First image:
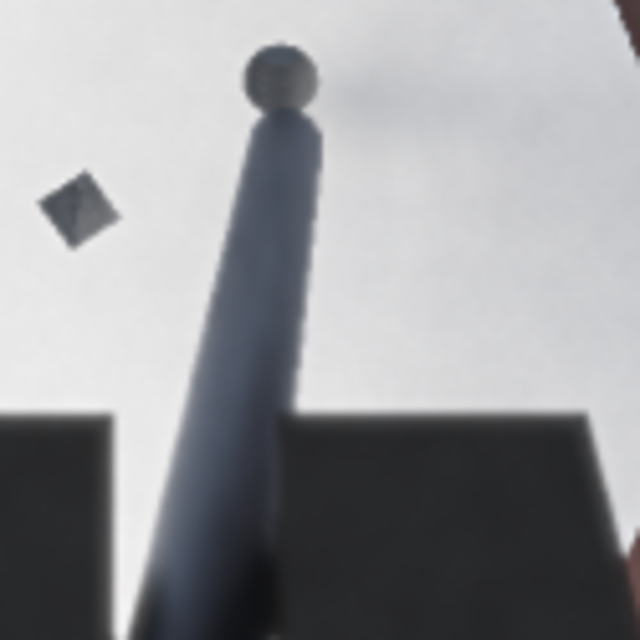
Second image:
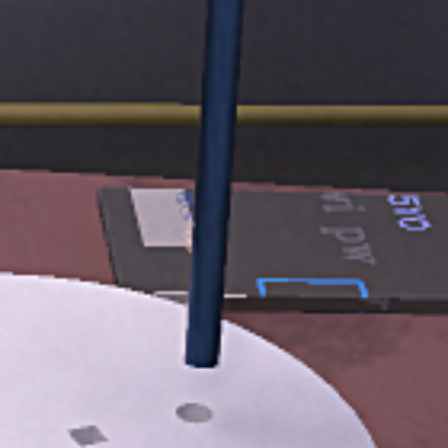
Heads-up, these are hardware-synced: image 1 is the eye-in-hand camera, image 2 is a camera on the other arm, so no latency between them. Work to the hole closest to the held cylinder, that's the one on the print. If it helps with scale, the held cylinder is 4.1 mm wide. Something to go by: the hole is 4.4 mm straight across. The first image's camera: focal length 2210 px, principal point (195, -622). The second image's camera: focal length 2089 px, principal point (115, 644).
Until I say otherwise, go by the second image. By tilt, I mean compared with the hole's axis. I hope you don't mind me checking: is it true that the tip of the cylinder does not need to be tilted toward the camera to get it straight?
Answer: Yes

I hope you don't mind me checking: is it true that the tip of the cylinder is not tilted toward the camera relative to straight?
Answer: No

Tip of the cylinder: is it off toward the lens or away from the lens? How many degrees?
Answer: Toward the lens, 13.0°

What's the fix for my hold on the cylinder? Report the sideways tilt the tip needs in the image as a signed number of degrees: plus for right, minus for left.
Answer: -2.8°

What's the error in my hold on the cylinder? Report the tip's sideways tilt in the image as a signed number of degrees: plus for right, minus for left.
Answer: 2.8°
